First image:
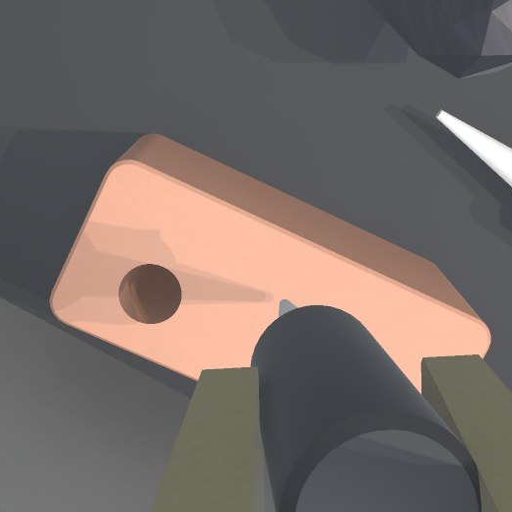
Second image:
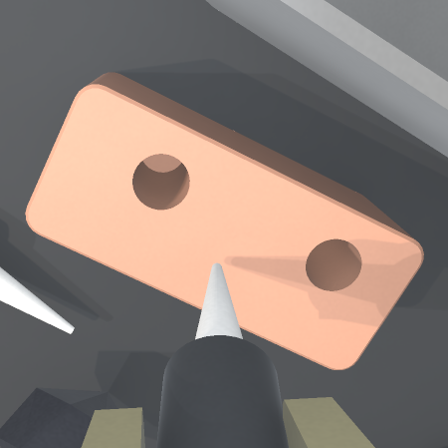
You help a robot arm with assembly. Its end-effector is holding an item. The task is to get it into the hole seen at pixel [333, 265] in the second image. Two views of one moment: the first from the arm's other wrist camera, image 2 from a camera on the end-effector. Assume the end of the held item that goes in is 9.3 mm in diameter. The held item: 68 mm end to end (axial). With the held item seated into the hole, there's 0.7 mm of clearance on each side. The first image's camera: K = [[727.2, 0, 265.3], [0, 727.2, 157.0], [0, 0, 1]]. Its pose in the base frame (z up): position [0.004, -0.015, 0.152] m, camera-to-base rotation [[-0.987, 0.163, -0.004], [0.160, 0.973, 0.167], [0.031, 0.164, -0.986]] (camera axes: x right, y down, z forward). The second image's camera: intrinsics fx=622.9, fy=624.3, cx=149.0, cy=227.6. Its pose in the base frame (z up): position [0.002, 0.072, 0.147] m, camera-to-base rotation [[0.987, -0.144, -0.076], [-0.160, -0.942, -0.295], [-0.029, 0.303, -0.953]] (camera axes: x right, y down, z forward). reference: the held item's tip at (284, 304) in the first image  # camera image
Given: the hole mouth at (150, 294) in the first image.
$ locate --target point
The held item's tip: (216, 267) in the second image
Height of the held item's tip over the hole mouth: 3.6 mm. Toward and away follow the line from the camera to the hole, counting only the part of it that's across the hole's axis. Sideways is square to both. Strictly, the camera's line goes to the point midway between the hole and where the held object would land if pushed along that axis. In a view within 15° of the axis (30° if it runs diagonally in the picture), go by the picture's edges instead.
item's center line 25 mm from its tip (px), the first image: (305, 349)
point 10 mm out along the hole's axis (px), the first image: (142, 316)
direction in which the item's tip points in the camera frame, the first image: [-0.09, -0.04, 1.00]
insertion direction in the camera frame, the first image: [-0.03, -0.16, 0.99]
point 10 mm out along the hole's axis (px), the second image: (347, 285)
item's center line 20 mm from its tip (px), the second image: (218, 328)
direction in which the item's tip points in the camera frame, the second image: [0.08, -0.42, 0.90]
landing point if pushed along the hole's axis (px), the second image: (215, 260)
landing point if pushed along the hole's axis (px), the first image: (283, 296)
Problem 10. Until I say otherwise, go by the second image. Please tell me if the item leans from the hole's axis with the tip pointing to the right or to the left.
right
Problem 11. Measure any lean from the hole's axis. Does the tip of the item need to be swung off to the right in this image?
No.
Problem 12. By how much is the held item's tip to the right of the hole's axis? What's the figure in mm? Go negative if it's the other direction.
-20.0
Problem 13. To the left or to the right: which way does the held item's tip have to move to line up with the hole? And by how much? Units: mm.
20.0 mm right
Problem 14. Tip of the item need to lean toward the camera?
No
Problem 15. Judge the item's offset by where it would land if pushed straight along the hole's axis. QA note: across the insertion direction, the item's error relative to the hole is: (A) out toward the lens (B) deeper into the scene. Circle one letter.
A
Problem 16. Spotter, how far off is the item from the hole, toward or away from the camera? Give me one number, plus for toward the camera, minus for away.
+10.5 mm
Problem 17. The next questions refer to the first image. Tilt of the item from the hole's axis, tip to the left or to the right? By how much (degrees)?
2.3 degrees left
